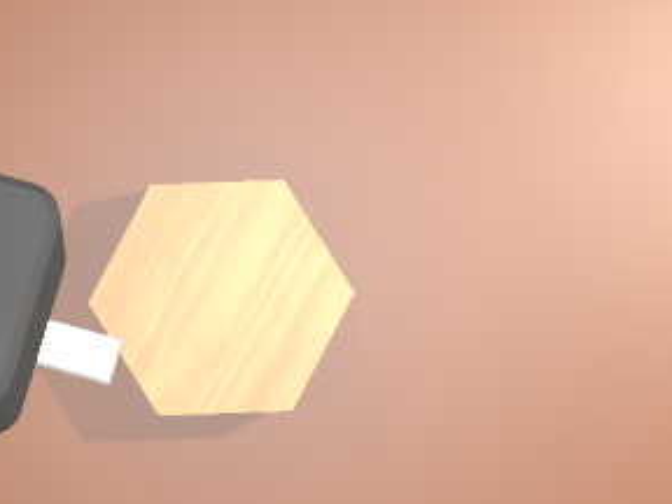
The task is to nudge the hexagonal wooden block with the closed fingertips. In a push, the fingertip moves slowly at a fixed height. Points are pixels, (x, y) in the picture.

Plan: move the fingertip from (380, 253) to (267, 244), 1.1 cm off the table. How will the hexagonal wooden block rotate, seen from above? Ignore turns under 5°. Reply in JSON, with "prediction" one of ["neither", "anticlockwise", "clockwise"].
{"prediction": "anticlockwise"}
